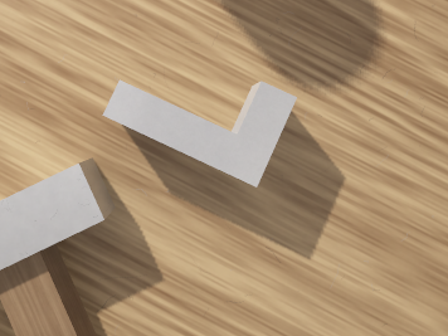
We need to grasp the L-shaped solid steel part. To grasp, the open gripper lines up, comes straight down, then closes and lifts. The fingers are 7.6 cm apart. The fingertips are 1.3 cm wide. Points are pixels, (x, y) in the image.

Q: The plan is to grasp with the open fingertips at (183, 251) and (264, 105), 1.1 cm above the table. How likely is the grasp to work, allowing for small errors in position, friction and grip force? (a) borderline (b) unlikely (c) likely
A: b
